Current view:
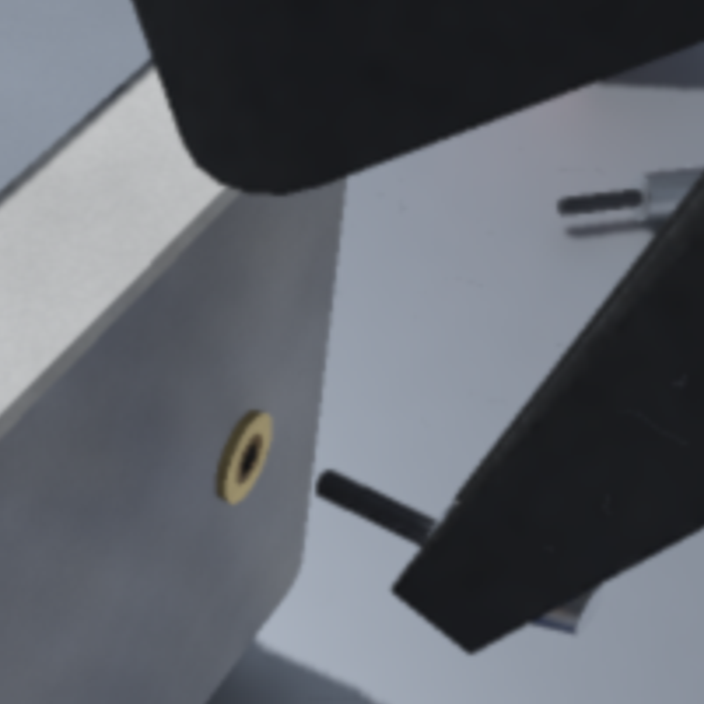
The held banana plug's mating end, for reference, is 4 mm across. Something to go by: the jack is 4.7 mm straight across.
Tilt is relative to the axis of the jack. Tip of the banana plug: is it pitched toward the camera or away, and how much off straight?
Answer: Away, 5.3°
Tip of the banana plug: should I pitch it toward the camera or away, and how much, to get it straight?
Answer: Toward, 5.3°
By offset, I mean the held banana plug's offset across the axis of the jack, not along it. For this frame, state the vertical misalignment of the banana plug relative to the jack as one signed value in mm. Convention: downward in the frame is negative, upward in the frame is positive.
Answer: +0.7 mm
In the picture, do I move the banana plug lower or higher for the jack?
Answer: Move it lower in the picture.
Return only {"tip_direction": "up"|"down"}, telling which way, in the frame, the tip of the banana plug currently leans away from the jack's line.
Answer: {"tip_direction": "up"}
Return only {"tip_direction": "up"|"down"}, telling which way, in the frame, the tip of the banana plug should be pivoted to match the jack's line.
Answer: {"tip_direction": "down"}
